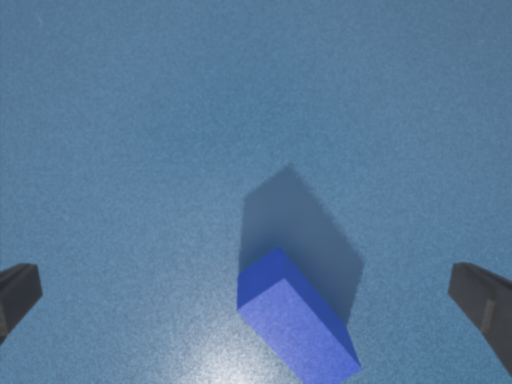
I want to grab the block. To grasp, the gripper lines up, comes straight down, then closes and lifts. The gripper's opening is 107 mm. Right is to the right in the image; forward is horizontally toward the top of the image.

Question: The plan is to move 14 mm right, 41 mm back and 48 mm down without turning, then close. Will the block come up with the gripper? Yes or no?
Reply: Yes

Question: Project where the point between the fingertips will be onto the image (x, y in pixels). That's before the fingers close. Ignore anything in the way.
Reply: [281, 304]

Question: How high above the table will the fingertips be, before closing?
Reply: 13 mm
